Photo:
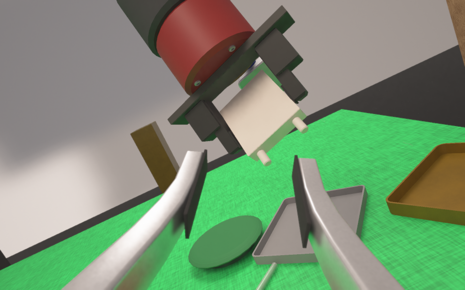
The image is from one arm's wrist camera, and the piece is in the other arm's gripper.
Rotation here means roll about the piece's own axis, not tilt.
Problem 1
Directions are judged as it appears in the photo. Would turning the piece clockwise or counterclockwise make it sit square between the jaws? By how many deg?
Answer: Counterclockwise, 4°
